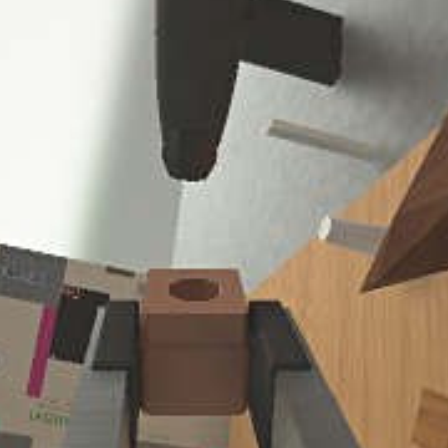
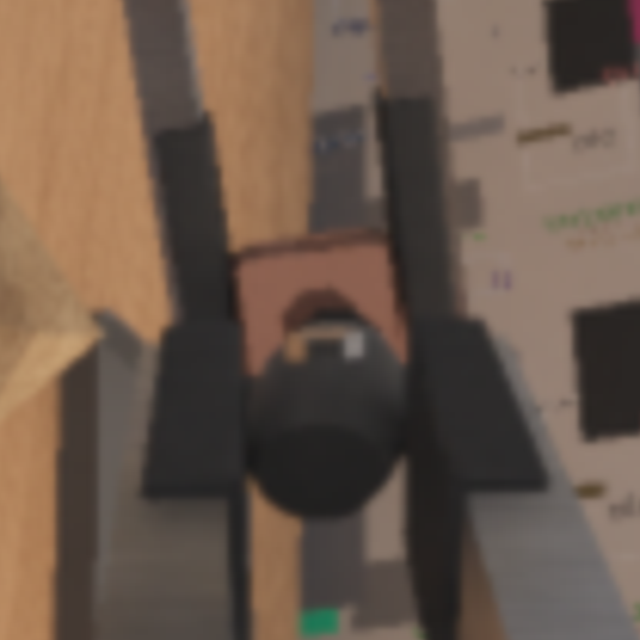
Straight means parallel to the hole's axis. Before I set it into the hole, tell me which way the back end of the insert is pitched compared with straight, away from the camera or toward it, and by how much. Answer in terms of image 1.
Away from the camera by 3°

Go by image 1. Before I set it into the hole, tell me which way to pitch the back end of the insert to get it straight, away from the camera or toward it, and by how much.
Toward the camera by 3°

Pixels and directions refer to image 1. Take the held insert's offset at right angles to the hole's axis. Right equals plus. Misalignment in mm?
-1.8 mm

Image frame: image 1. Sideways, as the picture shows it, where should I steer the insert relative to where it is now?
Further right

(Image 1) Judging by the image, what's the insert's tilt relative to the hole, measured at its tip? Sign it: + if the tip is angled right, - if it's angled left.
-3°

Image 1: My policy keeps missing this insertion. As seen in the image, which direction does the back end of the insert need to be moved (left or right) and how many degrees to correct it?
Left, 3 degrees

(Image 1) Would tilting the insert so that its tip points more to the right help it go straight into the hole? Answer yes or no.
yes
